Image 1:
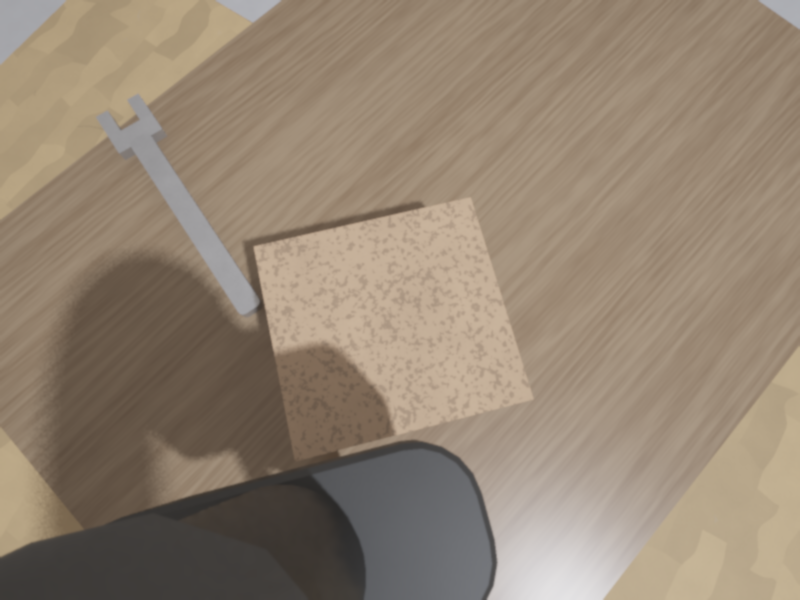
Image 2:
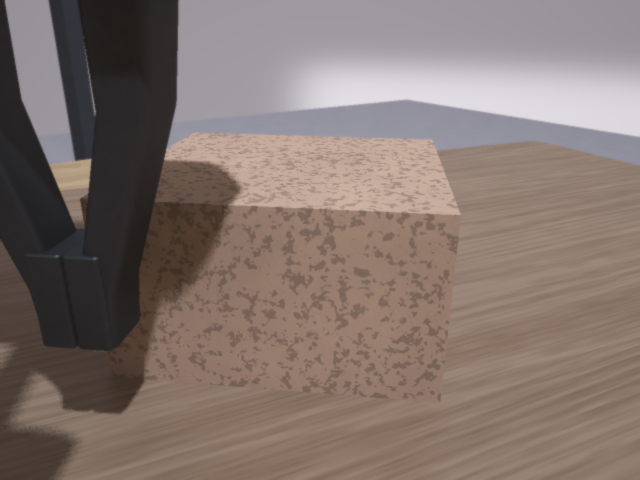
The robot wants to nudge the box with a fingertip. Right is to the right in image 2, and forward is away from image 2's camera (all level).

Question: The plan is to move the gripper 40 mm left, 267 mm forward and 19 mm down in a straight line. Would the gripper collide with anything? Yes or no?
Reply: Yes
